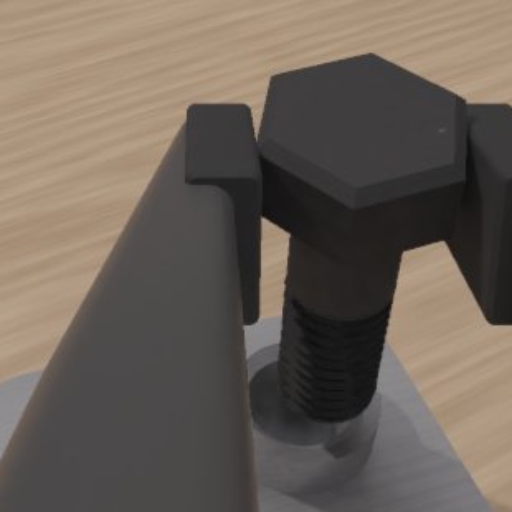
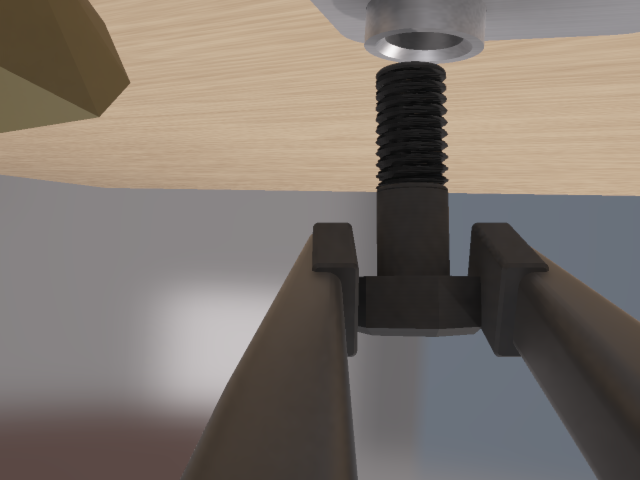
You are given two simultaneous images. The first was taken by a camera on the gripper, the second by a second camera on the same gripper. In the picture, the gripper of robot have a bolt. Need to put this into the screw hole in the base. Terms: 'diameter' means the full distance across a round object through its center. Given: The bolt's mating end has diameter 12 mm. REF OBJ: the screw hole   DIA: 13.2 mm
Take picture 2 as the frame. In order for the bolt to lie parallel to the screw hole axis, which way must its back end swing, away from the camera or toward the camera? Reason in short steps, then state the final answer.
If it were straight, the bolt would be seen about 75° from end-on
It's seen about 71° from end-on
Its back end leans 75 - 71 = 4° toward the camera, so its tip points away from the camera
Answer: away
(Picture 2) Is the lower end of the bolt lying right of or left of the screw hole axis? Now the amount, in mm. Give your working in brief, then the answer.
Tip at (410, 72), screw hole at (423, 47)
Gap along the axis ≈ 5.1 mm
Pushed straight in, it lands at (412, 42)
Its miss has a component of 11.3 px left
Scale that way ≈ 6.02 px/mm
Offset = 11.3 / 6.02 = 1.9 mm
Answer: left, 1.9 mm
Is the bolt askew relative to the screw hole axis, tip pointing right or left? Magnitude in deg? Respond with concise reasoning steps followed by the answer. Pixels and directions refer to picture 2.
Tip at (410, 72)
30 mm back along its center line: (412, 253)
If it were straight, that would be at (400, 253)
The difference has a component of 12.8 px right
At about 6.17 px/mm, that's 12.8 / 6.17 = 2.1 mm
Its back end leans asin(2.1 / 30) = 4° that way, so its tip points left
Answer: left, 4 degrees
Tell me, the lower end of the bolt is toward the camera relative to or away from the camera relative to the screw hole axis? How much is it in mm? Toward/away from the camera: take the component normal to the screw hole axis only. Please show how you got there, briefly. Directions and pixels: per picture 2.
Picture 2: tip at (410, 72), screw hole at (423, 47)
Picture 1: tip at (325, 382), screw hole at (300, 392)
Let g be the gap along the axis, d the offset away from picture 2's camera, and s the offset to the right in picture 2
s ≈ -1.9 mm
In picture 2 it looks 4.1 mm out along the axis: 0.96 g + 0.29 d = 4.1
In picture 1 it looks 1.8 mm out along the axis: 0.63 g + 0.73 d - 0.28 s = 1.8
Solving: g = 5.1 mm, d = -2.6 mm
Answer: toward, 2.6 mm
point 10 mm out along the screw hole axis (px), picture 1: (310, 338)
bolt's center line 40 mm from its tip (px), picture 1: (361, 137)
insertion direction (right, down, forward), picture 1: [-0.06, 0.79, 0.61]
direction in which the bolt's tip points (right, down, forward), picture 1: [0.00, 0.74, 0.67]
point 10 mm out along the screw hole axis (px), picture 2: (419, 106)
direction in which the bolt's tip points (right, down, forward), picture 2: [0.00, -1.00, 0.09]
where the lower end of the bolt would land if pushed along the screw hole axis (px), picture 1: (320, 409)
